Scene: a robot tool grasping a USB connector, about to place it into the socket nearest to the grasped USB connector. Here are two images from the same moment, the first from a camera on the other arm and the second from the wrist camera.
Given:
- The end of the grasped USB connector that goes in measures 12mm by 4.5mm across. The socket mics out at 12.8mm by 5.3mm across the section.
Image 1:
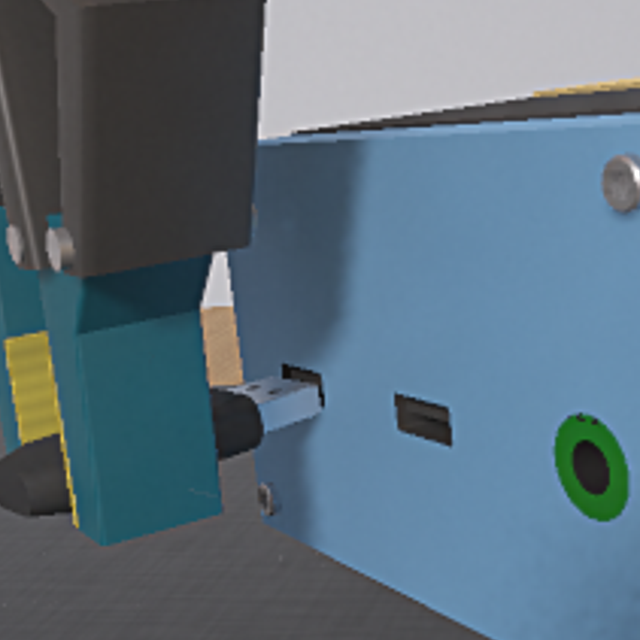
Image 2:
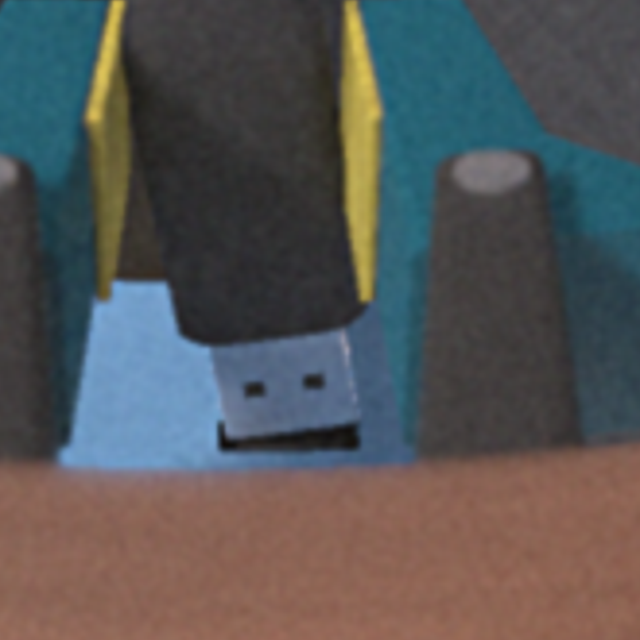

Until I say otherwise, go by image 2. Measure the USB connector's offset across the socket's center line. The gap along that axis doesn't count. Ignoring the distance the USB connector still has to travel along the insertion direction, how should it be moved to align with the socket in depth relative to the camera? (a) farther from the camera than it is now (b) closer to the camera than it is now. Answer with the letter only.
b
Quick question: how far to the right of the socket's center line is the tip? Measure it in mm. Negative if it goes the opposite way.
0
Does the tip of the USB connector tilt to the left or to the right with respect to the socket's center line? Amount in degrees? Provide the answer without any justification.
right, 9°
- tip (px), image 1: (296, 394)
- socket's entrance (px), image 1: (302, 384)
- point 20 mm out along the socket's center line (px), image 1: (181, 414)
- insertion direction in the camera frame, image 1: [0.88, -0.20, 0.43]
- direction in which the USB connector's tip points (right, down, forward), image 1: [0.79, -0.25, 0.55]
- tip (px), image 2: (292, 418)
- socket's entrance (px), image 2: (288, 435)
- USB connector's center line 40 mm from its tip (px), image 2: (222, 41)
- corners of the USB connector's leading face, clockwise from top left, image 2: (227, 412), (356, 395), (359, 423), (226, 440)
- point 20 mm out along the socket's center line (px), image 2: (291, 263)
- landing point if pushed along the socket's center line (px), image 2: (292, 426)
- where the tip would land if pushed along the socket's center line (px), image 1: (302, 392)
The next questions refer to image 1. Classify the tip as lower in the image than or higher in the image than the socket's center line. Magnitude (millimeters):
lower, 1 mm
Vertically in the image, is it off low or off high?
Low
